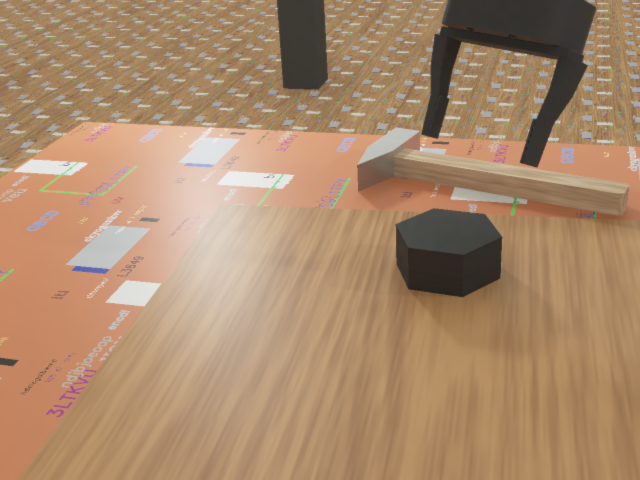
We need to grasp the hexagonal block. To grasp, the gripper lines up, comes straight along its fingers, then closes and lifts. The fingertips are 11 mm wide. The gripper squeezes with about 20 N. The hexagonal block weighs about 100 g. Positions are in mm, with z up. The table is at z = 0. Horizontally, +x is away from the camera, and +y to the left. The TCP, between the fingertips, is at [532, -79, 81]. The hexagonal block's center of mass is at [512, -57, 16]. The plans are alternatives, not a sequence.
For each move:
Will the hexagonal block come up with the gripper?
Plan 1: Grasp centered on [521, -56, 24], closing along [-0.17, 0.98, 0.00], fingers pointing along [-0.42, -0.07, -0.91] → Yes.
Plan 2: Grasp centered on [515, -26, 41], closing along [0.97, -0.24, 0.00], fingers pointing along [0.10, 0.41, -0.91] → No.
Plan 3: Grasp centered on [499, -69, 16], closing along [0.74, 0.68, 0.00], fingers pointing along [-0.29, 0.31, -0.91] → No.
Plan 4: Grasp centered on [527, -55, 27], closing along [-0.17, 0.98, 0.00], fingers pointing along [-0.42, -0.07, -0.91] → Yes.
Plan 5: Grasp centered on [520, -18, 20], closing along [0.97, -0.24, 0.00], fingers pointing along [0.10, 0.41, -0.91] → No.
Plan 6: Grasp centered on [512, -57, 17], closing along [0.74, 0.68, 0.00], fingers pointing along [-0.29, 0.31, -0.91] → Yes.
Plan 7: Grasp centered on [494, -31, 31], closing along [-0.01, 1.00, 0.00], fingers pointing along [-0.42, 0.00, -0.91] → No.
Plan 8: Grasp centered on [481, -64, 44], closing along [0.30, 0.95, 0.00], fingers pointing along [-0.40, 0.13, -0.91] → No.
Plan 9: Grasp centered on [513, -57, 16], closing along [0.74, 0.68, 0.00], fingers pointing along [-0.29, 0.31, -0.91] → Yes.
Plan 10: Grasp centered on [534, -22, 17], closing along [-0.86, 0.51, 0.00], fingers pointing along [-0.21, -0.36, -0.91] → No.
